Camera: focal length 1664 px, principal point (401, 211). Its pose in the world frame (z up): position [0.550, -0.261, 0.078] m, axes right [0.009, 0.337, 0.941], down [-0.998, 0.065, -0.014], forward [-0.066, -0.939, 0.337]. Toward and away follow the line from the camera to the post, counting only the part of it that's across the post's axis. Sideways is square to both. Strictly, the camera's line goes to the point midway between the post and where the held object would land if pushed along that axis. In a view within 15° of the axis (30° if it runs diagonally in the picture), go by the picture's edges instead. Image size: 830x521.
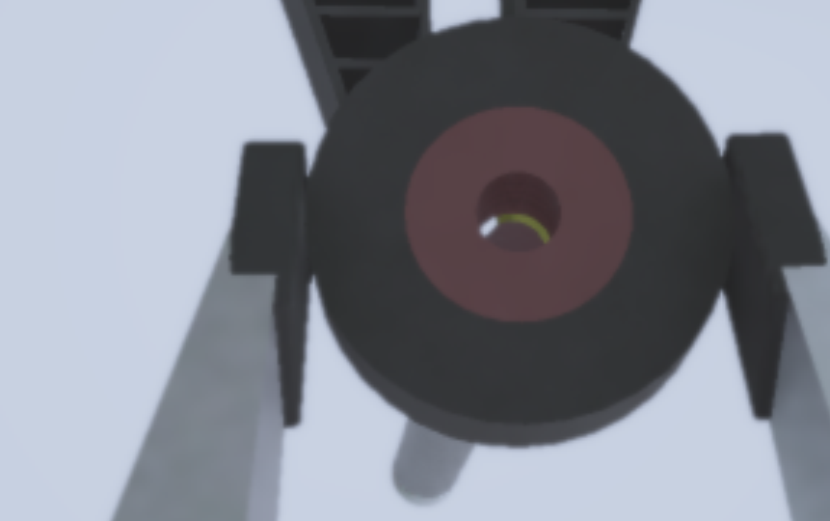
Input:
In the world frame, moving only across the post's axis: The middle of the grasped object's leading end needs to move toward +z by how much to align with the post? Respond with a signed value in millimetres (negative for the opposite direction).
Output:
0.3

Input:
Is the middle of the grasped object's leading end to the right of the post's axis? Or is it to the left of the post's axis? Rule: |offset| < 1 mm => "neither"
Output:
neither

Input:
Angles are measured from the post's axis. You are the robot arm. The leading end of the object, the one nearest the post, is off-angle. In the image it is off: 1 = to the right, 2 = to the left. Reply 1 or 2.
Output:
1

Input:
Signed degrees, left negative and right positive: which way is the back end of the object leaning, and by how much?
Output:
-4°

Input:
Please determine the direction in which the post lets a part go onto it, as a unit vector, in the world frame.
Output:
[-0.37, -0.89, 0.27]

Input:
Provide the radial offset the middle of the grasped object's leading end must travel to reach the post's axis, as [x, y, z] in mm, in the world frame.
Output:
[0.4, -0.1, 0.3]

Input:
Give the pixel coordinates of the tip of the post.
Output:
(513, 252)

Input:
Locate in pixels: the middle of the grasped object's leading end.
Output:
(513, 251)

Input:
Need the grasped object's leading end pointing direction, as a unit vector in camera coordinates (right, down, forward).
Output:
[0.02, 0.32, 0.95]

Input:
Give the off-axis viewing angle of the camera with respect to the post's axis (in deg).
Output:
18 degrees

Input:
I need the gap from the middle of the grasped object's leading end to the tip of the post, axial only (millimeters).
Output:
2.0 mm

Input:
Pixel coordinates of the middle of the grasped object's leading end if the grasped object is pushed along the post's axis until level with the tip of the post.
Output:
(511, 256)

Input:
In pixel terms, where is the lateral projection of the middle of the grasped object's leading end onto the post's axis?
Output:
(515, 247)
